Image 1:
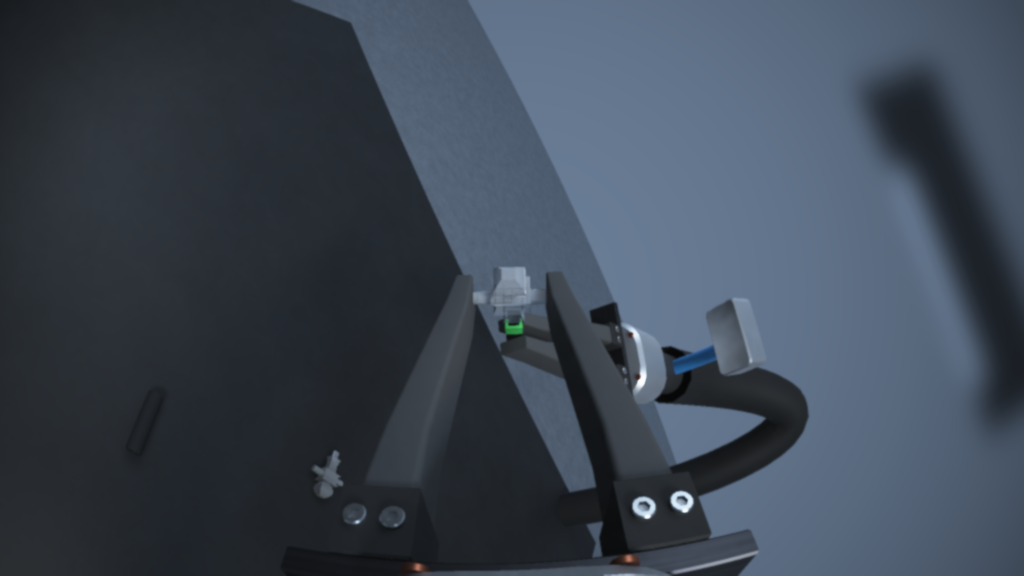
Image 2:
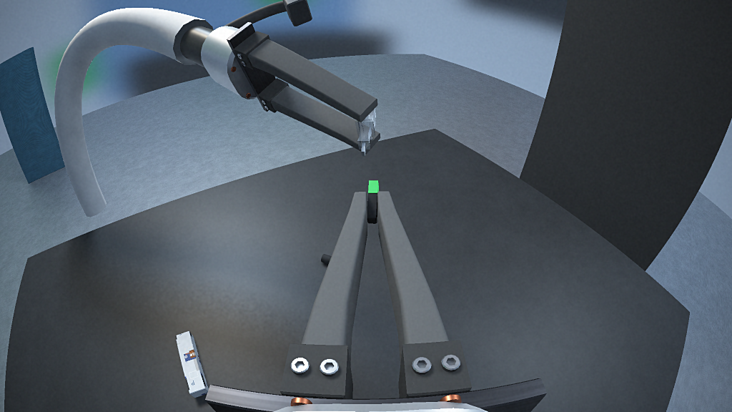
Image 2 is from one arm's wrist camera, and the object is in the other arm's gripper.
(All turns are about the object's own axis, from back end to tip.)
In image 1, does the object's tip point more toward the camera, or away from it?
Away
